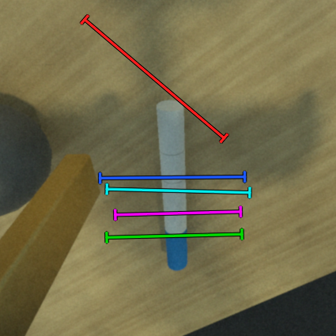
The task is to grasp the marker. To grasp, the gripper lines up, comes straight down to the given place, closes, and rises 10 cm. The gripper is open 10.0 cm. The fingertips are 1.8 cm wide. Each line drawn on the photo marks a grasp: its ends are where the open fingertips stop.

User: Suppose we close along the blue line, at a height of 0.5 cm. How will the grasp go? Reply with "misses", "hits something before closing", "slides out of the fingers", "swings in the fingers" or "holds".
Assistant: holds
